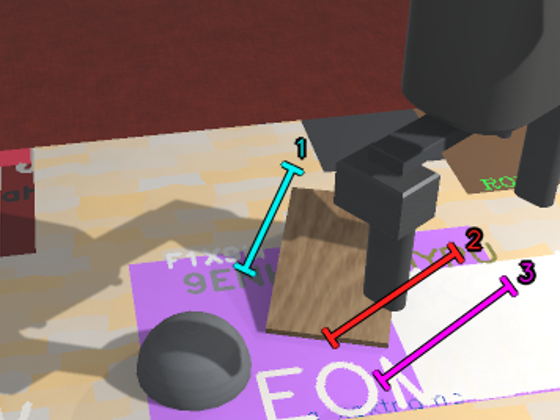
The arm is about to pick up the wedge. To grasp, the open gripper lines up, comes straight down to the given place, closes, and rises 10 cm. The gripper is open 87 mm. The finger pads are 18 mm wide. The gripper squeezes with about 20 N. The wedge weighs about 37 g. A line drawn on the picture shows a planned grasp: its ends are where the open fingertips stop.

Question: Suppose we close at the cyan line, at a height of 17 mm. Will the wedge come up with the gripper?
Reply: No
